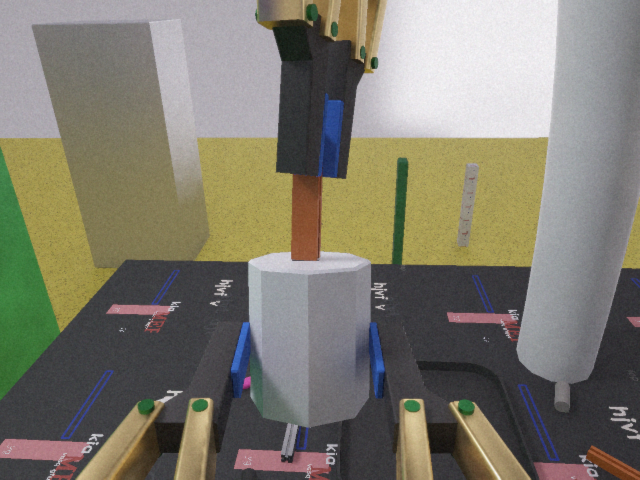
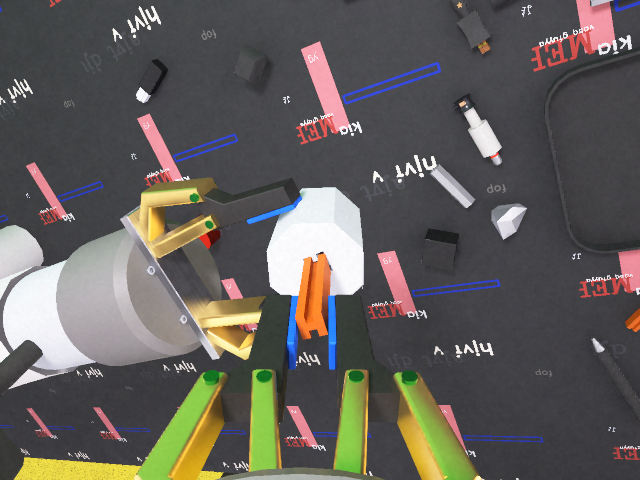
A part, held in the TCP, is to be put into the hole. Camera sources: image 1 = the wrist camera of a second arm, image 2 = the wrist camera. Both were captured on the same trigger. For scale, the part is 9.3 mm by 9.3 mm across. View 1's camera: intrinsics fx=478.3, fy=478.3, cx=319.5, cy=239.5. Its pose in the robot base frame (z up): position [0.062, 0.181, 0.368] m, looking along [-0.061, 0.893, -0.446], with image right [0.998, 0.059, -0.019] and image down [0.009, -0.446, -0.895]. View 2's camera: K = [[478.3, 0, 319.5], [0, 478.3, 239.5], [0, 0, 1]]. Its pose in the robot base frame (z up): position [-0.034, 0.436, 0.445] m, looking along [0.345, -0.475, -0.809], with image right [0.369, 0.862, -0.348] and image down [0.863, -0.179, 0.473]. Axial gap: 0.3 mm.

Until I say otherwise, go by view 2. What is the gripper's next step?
Roll the part 10 degrees counterclockwise, as seen from its back end. Then slide it straight in.

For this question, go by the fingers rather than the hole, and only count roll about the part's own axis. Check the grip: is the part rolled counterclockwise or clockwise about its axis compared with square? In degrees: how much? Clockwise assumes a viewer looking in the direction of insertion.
counterclockwise, 15 degrees
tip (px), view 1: [306, 258]
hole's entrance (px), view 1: [306, 258]
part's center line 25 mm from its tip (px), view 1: [307, 189]
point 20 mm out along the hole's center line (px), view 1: [306, 204]
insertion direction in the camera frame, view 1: [0.00, 0.99, 0.13]
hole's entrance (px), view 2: [317, 264]
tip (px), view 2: [317, 265]
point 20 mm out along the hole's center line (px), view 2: [315, 287]
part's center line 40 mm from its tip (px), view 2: [312, 316]
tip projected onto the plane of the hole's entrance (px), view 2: [317, 264]
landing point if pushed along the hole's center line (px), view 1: [306, 258]

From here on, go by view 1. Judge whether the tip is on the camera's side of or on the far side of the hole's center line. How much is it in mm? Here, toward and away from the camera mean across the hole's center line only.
0.0 mm

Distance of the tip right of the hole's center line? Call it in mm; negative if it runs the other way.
-0.1

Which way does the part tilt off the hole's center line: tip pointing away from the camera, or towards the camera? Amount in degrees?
0 degrees
